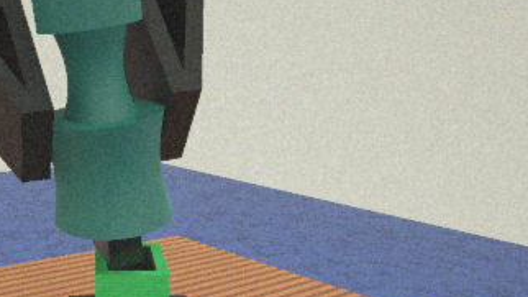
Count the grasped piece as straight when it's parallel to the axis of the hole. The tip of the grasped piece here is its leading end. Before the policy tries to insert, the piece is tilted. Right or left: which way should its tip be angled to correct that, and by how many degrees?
Left, 8 degrees
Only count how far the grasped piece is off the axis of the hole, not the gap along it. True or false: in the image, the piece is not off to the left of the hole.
False
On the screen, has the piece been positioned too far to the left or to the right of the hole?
It has been positioned too far to the left.
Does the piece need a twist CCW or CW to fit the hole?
It needs a 13° twist CW.
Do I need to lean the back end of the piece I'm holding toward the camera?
No.
